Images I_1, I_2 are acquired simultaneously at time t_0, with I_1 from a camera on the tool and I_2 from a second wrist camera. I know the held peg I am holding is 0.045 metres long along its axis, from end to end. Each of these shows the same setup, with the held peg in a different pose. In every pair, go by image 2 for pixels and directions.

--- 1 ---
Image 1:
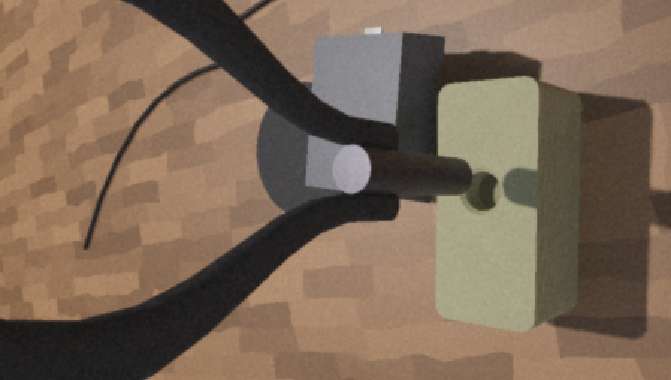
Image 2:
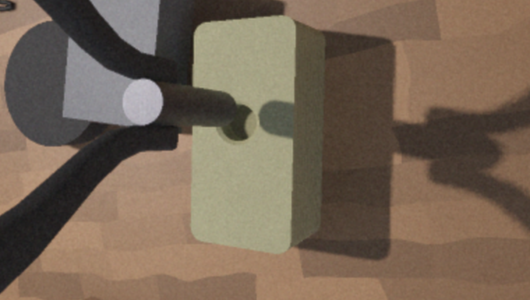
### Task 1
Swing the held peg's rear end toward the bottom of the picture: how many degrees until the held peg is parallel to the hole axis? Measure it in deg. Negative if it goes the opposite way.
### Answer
2

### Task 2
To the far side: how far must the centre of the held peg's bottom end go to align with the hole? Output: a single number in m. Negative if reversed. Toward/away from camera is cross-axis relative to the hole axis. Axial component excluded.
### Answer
0.0017

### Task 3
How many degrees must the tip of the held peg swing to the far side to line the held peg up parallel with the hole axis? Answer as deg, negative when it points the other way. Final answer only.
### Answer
0
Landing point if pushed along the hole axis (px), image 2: (241, 109)

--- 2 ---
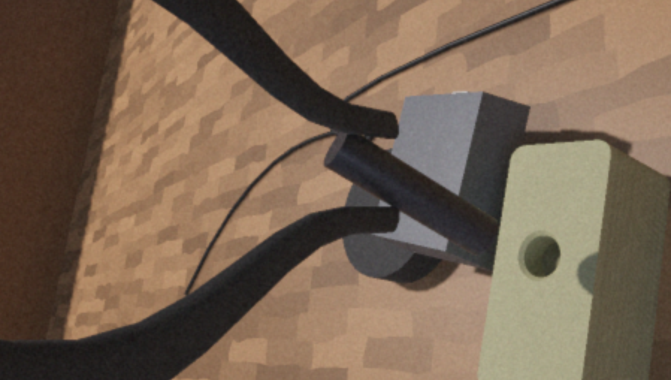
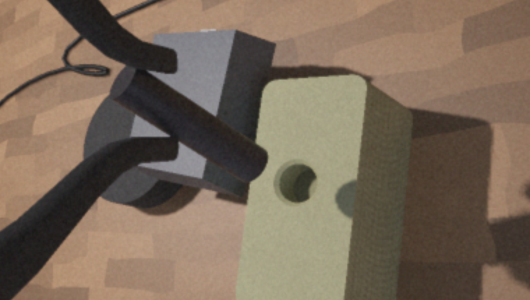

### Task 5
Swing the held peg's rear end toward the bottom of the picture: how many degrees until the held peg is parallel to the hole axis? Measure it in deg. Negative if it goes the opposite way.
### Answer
12

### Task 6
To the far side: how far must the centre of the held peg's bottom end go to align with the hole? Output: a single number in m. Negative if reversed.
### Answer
0.0019

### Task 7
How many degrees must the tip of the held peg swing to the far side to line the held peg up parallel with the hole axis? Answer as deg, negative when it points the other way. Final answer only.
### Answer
20
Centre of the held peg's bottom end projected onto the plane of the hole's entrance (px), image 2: (302, 182)
